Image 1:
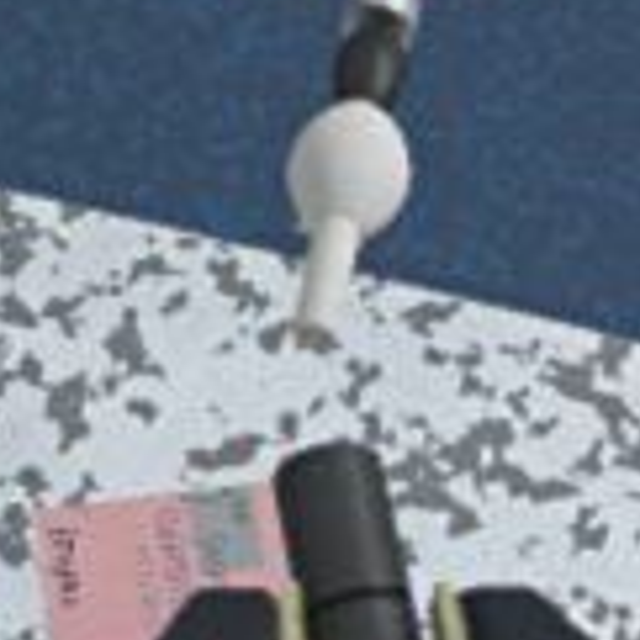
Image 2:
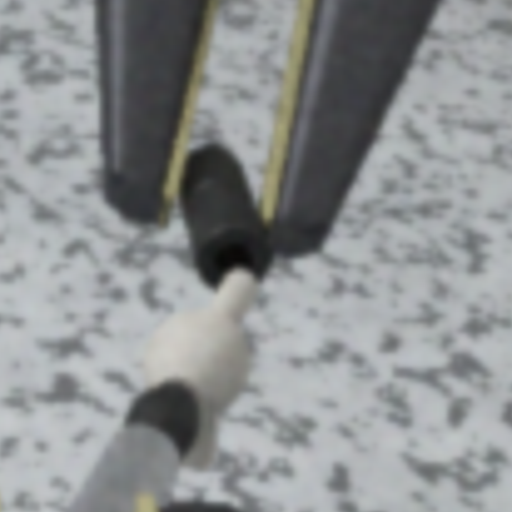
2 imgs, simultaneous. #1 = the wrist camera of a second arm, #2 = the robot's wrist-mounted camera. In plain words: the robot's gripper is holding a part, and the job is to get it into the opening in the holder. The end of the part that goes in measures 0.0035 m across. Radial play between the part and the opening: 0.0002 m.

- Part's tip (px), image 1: [314, 337]
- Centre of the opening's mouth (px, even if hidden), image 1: [325, 466]
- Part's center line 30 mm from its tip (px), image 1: [372, 59]
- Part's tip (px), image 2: [241, 286]
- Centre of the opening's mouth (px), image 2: [234, 261]
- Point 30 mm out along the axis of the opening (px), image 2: [275, 405]
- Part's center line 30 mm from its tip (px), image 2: [155, 437]
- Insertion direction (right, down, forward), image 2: [0.01, -0.46, 0.89]
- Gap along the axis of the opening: 10.0 mm
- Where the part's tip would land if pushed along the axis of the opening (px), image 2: [229, 244]
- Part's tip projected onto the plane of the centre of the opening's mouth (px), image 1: [339, 452]

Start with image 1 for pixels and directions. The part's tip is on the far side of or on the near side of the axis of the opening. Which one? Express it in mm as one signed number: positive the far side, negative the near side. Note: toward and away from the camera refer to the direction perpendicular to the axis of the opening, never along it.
-1.6

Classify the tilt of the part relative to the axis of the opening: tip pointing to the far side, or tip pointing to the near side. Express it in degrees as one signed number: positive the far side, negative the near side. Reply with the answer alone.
-8

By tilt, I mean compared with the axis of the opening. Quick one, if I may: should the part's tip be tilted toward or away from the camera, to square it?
Away

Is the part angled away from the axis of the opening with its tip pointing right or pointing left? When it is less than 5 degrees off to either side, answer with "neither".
Left

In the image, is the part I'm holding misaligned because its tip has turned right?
No
